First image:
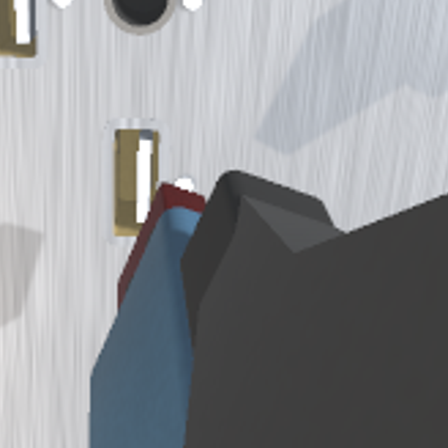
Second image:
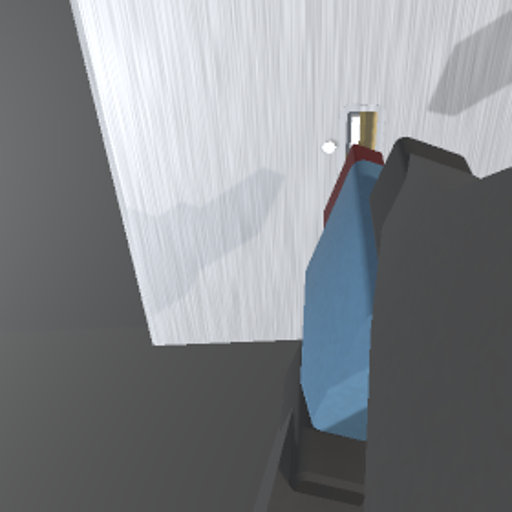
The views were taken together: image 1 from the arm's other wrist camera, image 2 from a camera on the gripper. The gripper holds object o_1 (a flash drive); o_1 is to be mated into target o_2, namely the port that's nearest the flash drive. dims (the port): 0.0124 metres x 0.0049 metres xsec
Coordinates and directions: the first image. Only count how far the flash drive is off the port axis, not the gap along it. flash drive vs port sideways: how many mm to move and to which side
3 mm, left
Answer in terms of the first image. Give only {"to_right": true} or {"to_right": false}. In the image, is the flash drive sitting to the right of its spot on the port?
{"to_right": true}
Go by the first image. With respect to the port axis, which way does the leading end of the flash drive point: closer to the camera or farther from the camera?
closer
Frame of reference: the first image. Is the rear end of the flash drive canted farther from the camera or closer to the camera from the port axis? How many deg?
5 degrees farther
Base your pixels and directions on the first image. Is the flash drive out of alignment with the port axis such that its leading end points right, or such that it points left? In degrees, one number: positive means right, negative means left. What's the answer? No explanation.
-4
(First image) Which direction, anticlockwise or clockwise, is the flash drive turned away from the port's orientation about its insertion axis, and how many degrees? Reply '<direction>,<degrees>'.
clockwise,20
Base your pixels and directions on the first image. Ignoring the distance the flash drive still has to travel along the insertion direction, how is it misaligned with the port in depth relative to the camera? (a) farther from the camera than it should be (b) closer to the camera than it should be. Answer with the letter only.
a
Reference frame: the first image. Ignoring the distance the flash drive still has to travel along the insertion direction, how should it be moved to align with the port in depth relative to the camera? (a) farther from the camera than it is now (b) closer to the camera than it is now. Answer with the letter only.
b
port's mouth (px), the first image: (135, 184)
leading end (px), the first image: (159, 241)
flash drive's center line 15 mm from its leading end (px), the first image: (169, 329)
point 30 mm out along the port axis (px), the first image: (120, 310)
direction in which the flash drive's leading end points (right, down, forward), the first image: [0.00, -0.49, 0.87]
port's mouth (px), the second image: (360, 145)
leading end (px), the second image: (352, 183)
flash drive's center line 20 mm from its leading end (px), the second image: (360, 266)
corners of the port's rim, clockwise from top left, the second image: (347, 111), (377, 111), (372, 176), (344, 177)
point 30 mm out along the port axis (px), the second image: (390, 269)
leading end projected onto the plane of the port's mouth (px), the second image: (343, 139)
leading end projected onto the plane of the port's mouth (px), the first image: (161, 196)
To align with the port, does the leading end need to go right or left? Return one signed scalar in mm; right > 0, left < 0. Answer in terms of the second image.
3
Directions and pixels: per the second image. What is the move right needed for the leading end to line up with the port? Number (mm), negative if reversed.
3
